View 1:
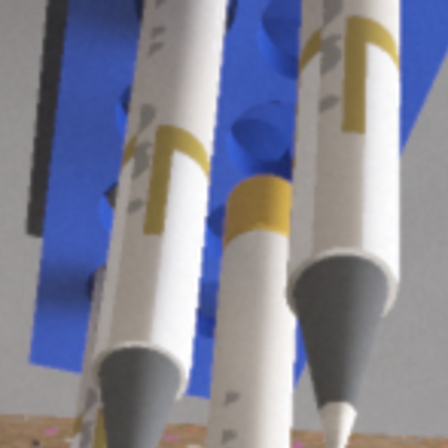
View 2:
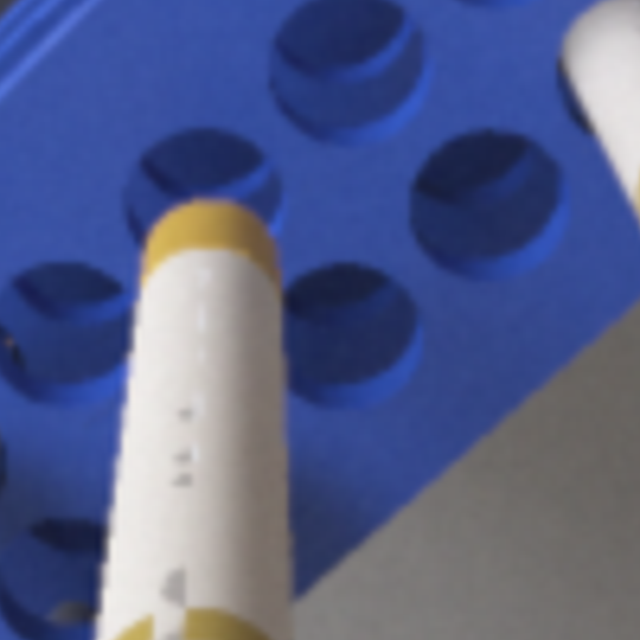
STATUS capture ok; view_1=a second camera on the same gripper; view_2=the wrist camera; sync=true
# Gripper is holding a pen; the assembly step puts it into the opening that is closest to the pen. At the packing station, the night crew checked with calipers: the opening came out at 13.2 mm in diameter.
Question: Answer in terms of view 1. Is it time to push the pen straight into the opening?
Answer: Yes. It's lined up and straight, so slide it straight in.
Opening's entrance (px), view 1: (272, 143)
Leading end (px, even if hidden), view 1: (263, 202)
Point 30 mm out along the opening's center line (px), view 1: (261, 302)
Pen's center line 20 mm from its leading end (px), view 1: (256, 311)
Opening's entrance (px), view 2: (204, 204)
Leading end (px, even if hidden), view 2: (212, 259)
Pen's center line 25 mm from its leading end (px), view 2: (206, 396)
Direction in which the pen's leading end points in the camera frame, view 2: [0.02, -0.26, 0.97]
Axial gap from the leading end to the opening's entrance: 11 mm
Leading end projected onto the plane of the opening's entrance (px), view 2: (213, 208)
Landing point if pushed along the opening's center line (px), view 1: (267, 144)
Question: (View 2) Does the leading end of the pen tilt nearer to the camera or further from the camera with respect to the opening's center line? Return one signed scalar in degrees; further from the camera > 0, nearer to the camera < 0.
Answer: 0
